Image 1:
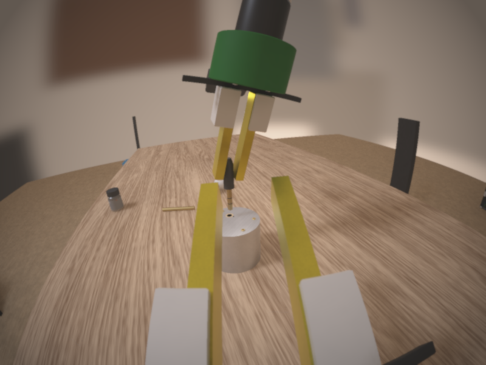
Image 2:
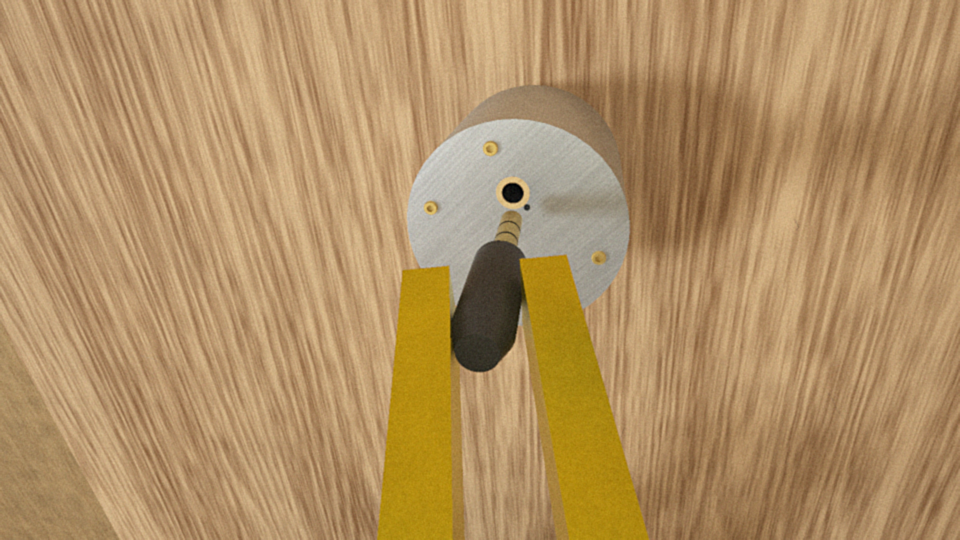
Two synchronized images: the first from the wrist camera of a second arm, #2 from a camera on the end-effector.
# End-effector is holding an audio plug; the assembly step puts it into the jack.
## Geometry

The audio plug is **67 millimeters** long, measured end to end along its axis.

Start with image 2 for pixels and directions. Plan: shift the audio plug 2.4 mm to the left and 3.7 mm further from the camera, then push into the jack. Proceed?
No. That move goes the wrong way. Shift the audio plug 2.4 mm to the left and 3.7 mm nearer to the camera. Then push it straight in.
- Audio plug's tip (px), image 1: [230, 209]
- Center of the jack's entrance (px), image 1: [229, 215]
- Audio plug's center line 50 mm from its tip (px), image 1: [228, 172]
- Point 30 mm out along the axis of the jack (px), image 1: [227, 194]
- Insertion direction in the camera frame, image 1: [0.06, 0.93, 0.37]
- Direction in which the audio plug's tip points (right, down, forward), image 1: [0.03, 0.94, 0.35]
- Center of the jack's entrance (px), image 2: [512, 193]
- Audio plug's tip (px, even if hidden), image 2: [511, 219]
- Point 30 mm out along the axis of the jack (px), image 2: [498, 232]
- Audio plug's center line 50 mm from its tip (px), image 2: [489, 306]
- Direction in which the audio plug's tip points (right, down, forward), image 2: [0.15, -0.45, 0.88]
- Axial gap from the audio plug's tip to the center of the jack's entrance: 10.7 mm
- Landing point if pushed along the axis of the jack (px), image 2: [516, 206]
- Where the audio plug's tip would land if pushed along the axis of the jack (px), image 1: [231, 216]
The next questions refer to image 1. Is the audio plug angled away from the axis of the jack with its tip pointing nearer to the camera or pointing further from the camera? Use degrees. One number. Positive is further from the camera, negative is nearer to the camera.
-1
